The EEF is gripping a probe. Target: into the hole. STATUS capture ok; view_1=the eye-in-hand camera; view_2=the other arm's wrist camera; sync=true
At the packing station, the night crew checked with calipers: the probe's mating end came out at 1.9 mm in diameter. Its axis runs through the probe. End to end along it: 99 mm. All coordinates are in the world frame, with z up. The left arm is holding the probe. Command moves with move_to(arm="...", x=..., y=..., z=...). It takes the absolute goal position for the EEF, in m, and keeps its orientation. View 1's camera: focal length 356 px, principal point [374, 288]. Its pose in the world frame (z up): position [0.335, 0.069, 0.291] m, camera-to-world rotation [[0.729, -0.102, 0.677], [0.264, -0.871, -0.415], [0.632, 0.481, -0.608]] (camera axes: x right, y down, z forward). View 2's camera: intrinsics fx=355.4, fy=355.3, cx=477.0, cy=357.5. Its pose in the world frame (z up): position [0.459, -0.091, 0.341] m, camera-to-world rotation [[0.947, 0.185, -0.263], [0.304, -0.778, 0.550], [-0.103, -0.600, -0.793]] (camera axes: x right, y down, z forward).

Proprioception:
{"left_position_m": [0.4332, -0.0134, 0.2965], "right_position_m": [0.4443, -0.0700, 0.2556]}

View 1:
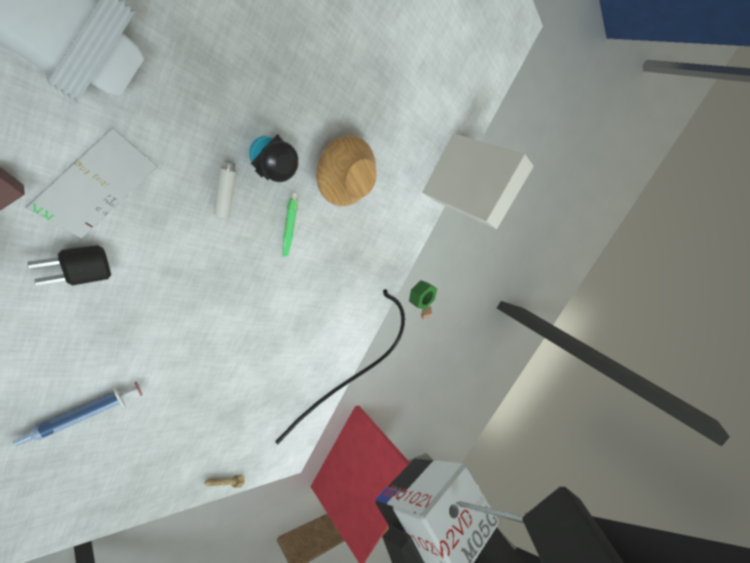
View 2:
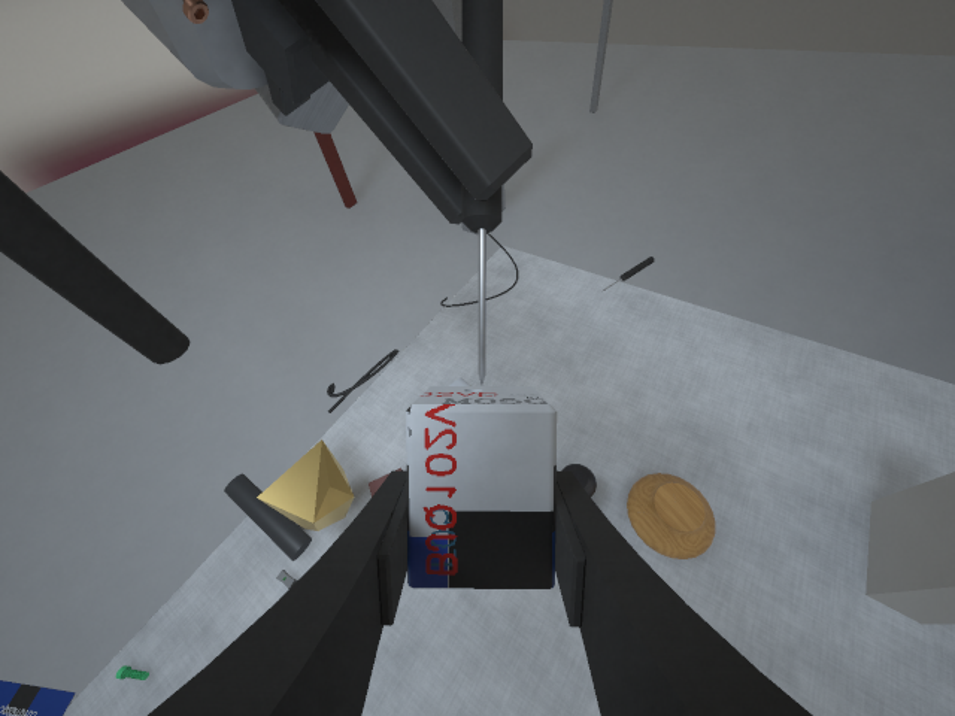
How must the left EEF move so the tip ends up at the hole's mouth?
move_to(arm="left", x=0.4321, y=-0.0160, z=0.2977)
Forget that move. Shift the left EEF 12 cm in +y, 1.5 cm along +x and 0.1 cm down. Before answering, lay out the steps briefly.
Now at [0.4332, -0.0134, 0.2965]
Move by [0.0150, 0.1200, -0.0010]
x: 0.4332 + 0.0150 = 0.4482
y: -0.0134 + 0.1200 = 0.1066
z: 0.2965 - 0.0010 = 0.2955
Answer: move_to(arm="left", x=0.4482, y=0.1066, z=0.2955)
